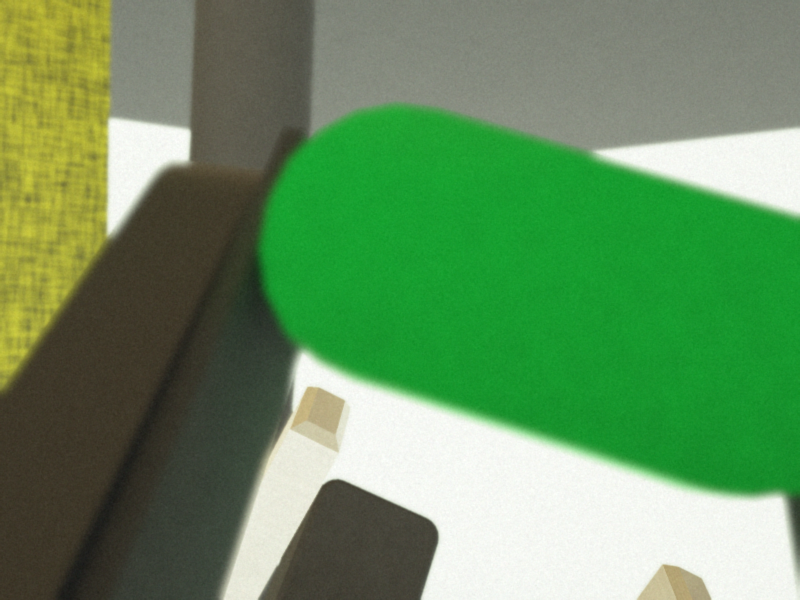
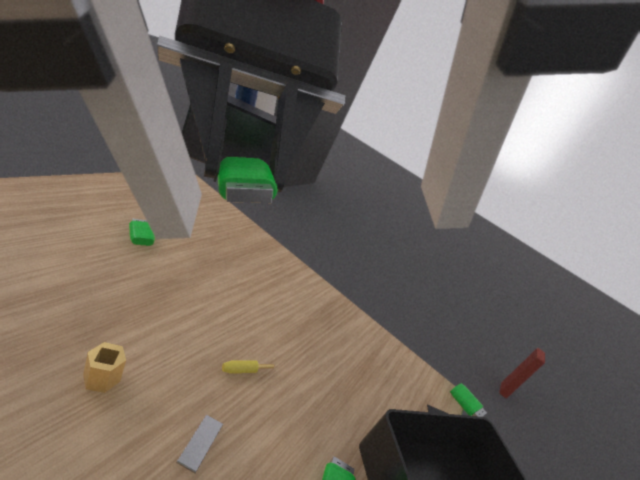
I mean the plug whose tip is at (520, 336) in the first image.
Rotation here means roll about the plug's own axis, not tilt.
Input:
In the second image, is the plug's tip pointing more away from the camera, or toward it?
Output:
toward

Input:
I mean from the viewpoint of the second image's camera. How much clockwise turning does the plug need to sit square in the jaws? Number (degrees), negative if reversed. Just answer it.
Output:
+10
